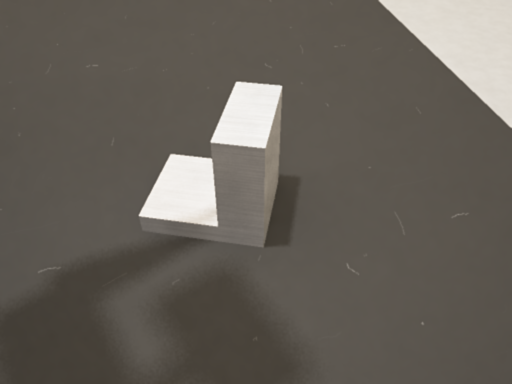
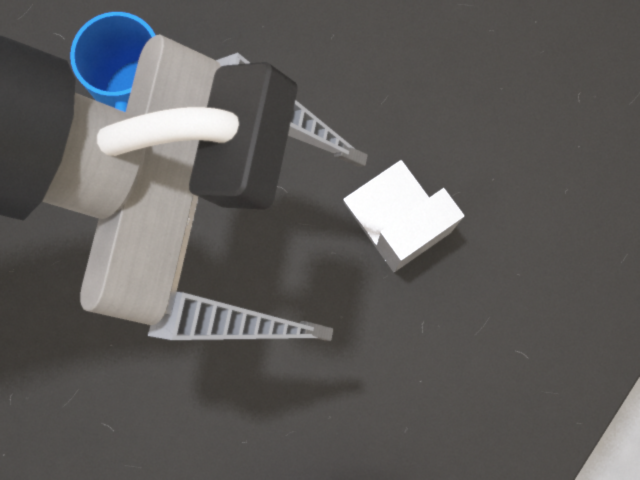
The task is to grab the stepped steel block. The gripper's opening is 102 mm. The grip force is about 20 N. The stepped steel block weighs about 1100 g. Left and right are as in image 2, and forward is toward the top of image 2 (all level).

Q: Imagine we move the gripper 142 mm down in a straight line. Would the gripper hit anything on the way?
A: No.
